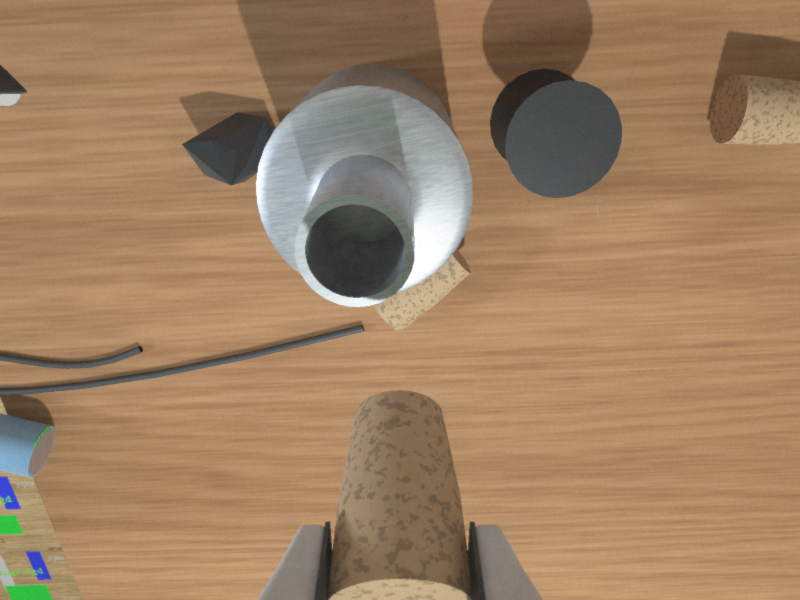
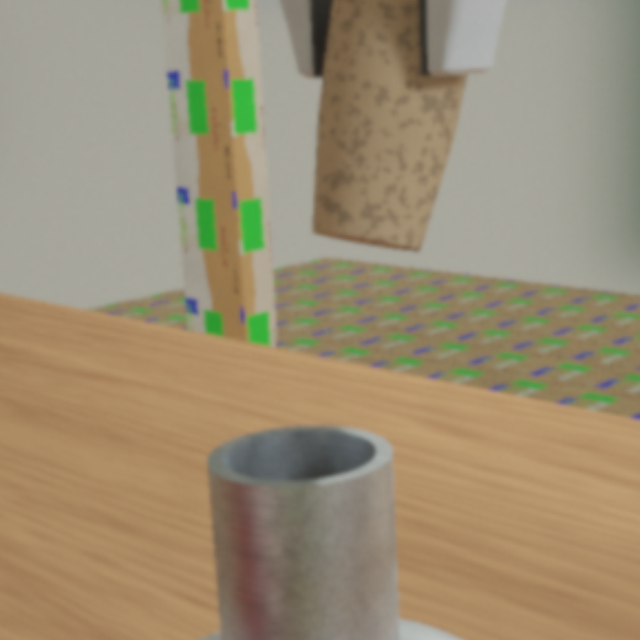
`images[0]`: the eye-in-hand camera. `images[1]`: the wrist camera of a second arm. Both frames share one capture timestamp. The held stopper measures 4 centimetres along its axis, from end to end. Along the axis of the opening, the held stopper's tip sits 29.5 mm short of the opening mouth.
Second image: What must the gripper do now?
Tilt the held stopper's tail end 13° to the left and 12° nearer to the camera, pivoting on its tip. Move the held stopper 12.7 mm to the left and 26.2 mm nearer to the camera. Then slide it straight in.
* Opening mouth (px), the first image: x=355, y=252
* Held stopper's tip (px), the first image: x=399, y=417
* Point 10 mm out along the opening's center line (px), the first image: x=352, y=269
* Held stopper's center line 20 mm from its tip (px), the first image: x=399, y=501
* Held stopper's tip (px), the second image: x=366, y=241
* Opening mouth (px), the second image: x=300, y=453
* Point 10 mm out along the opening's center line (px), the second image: x=296, y=393
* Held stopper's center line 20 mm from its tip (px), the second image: x=385, y=128
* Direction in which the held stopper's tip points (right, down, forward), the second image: [-0.17, 0.98, 0.04]
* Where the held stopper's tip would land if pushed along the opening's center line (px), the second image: x=372, y=402
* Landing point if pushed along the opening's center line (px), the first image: x=399, y=348

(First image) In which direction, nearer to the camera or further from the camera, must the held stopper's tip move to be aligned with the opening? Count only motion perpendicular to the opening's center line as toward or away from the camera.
Nearer

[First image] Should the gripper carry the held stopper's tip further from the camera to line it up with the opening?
No
